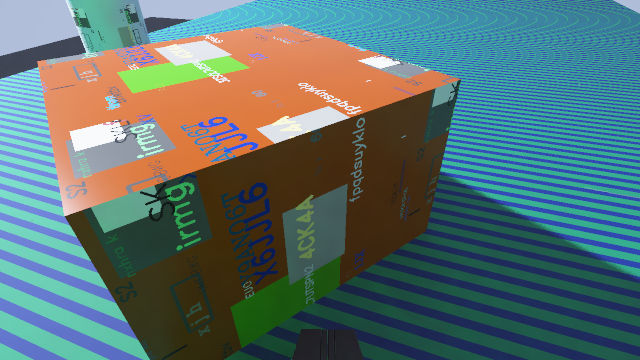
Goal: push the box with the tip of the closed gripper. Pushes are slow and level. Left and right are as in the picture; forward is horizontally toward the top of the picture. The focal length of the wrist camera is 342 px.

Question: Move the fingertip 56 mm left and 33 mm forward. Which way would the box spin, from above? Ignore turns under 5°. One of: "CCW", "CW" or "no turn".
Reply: CW
